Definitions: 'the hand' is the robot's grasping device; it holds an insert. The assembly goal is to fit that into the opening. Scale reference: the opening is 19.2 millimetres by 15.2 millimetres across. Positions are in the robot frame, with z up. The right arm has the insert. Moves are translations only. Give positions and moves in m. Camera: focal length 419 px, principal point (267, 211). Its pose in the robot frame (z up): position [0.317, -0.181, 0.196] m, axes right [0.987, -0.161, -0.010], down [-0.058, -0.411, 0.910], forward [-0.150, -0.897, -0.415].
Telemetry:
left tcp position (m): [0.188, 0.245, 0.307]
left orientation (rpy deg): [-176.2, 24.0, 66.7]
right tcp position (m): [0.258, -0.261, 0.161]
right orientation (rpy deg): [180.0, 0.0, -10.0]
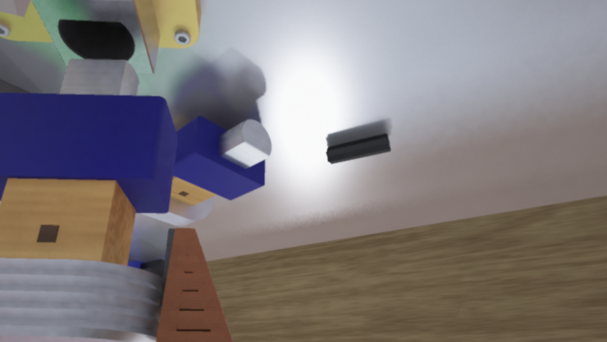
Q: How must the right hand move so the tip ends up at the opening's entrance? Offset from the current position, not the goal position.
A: [-0.002, 0.003, -0.010]
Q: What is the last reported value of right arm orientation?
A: [180.0, 0.0, -10.0]
